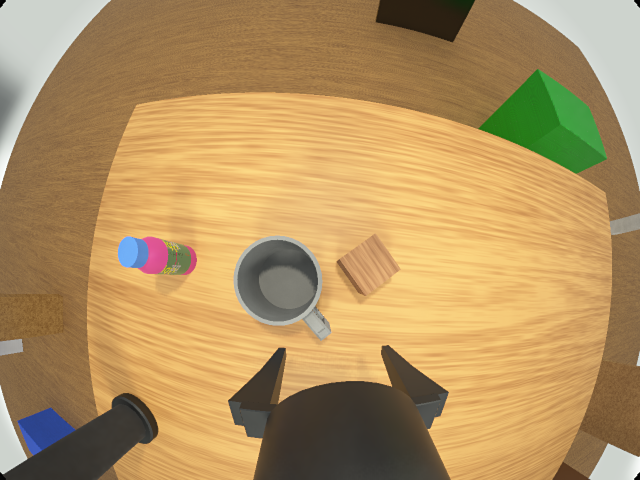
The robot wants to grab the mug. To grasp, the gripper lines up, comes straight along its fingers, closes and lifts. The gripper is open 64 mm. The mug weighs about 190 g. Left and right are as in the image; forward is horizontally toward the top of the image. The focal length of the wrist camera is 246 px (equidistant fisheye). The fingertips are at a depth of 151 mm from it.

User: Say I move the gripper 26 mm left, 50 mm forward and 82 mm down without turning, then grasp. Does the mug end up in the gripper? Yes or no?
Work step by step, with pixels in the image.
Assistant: Open fingertips: (270, 276) and (335, 276)
Their height above the table: 40 mm
Way in: clear.
The fingers overlap it by 43 mm from their tips.
Width at the pads: 6 mm
Once gripped, the pads press on it about 5° from head-on.
Weight: about 190 g
Center of mass: (288, 284)
The pads can hold that.
Answer: Yes

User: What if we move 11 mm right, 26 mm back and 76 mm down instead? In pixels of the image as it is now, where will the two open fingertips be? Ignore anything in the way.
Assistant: (308, 353) and (372, 350)

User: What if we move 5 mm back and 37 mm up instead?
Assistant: (277, 380) and (397, 376)

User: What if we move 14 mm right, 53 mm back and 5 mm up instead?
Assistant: (307, 420) and (397, 414)

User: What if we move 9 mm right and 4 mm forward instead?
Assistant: (298, 346) and (393, 342)

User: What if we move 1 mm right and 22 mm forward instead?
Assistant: (287, 319) and (383, 317)

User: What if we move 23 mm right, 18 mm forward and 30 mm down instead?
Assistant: (320, 318) and (399, 315)

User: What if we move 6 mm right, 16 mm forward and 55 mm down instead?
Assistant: (301, 316) and (373, 314)

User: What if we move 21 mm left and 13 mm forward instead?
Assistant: (254, 331) and (350, 332)
